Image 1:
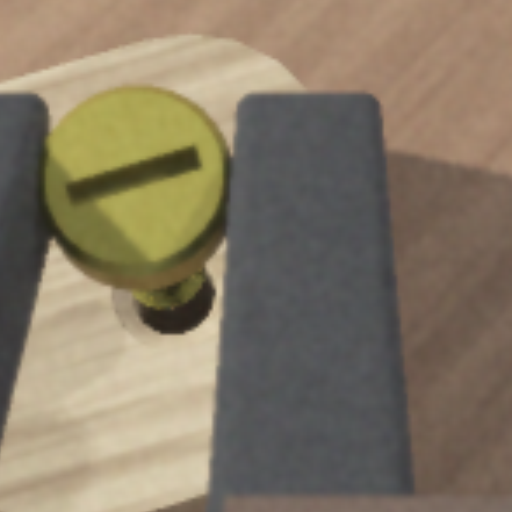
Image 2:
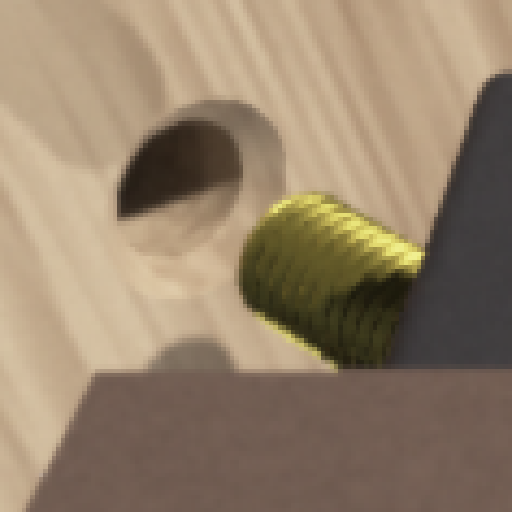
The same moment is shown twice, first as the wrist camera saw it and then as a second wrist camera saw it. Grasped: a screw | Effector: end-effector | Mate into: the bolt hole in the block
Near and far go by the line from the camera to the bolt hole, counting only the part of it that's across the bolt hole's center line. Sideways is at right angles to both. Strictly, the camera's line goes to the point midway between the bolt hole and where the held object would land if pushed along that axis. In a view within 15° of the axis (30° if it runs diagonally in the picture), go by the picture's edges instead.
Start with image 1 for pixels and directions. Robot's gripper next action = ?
It's lined up and straight, so guide it straight in.
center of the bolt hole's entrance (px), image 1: [172, 289]
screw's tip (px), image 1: [165, 268]
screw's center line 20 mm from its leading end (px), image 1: [141, 198]
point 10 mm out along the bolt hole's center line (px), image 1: [162, 259]
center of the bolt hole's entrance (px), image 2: [198, 199]
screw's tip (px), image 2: [293, 255]
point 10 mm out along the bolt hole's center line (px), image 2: [335, 281]
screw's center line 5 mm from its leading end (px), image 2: [364, 299]
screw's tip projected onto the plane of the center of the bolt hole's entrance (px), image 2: [198, 199]
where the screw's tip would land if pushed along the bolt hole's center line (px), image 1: [172, 289]
